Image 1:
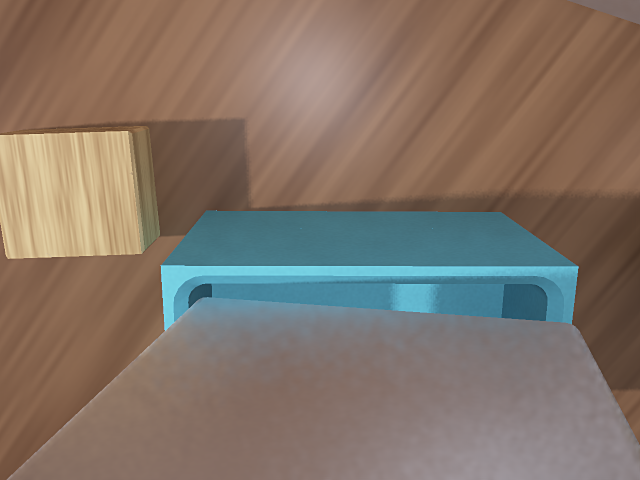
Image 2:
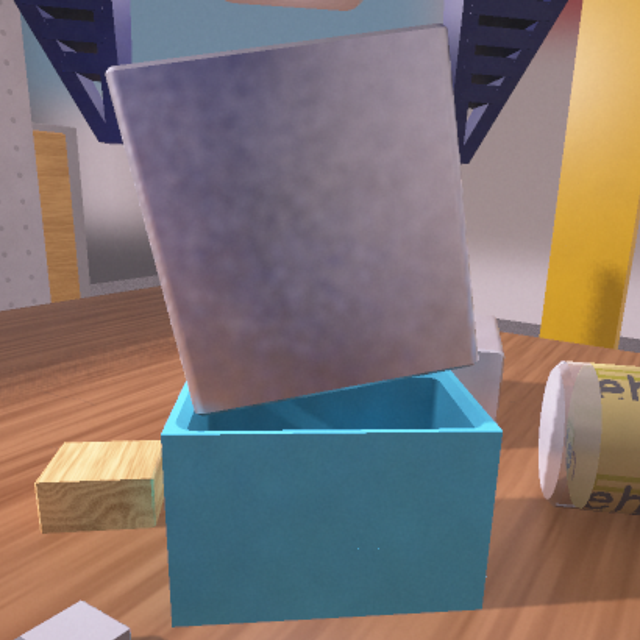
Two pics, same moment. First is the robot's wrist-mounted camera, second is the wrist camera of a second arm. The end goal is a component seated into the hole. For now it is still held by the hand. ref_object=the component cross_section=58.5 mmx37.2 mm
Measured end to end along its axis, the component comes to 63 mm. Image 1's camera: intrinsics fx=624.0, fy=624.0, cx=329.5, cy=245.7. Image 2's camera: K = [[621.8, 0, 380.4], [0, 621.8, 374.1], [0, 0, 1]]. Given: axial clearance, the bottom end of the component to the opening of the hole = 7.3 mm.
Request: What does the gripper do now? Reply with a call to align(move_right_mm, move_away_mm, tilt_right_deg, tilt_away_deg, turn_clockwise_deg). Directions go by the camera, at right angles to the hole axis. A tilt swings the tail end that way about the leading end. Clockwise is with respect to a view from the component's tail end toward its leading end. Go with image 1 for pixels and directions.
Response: align(-0.5, 0.0, 11, 1, 0)
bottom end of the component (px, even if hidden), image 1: [374, 416]
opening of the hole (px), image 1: [367, 395]
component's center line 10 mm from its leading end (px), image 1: [367, 453]
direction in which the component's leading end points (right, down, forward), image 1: [0.17, -0.27, 0.95]
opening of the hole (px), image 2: [330, 394]
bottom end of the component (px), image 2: [333, 364]
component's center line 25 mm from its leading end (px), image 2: [314, 254]
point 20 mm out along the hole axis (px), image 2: [333, 309]
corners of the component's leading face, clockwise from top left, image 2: [216, 363], [436, 323], [477, 365], [198, 417]
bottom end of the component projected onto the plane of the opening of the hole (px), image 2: [332, 394]
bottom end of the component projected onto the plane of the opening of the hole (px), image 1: [370, 394]
